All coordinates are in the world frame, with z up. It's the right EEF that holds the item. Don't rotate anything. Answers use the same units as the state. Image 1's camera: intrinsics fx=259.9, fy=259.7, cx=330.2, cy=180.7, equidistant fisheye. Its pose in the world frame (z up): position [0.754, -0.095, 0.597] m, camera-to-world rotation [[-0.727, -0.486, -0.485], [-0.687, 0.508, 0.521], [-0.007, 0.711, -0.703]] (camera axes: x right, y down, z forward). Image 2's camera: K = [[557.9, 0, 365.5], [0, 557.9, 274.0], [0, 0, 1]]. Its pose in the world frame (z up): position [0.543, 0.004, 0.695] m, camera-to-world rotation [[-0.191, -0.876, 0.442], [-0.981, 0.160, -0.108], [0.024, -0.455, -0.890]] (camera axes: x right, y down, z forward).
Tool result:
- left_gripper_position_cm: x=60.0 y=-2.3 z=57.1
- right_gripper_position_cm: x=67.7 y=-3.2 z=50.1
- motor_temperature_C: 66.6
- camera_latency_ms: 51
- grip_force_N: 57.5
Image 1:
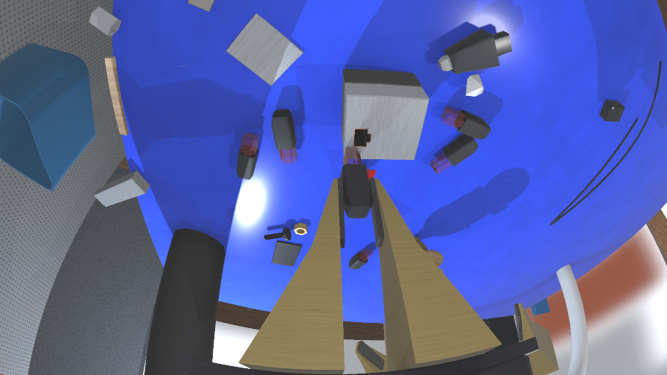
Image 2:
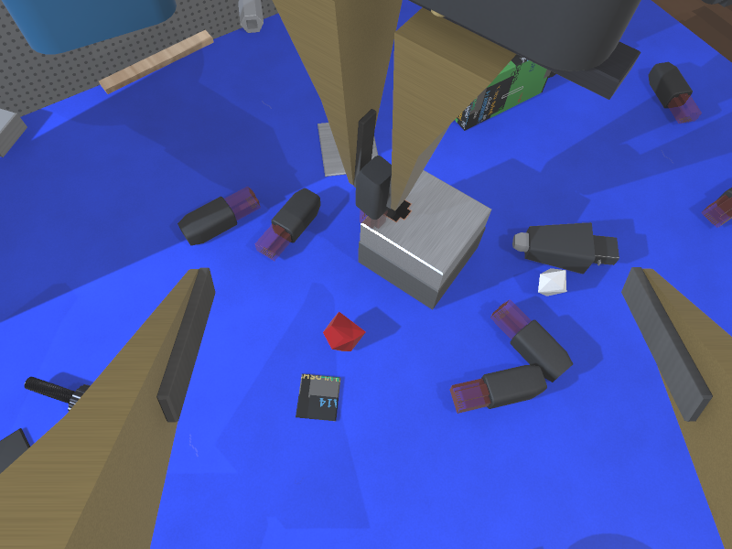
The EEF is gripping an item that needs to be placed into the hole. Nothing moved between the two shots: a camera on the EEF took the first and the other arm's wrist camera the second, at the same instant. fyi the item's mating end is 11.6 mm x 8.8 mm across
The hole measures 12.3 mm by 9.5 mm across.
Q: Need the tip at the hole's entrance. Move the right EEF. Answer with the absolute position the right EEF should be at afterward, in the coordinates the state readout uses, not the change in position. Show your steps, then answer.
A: Now at x=67.7 y=-3.2 z=50.1
Move by x=0.4 y=-1.2 z=-0.1
x: 67.7 + 0.4 = 68.1
y: -3.2 - 1.2 = -4.4
z: 50.1 - 0.1 = 50.0
So: x=68.1 y=-4.4 z=50.0

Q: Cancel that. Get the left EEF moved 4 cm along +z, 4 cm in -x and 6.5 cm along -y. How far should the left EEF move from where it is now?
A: x=-4.0 y=-6.5 z=4.0

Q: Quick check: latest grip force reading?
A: 57.5 N
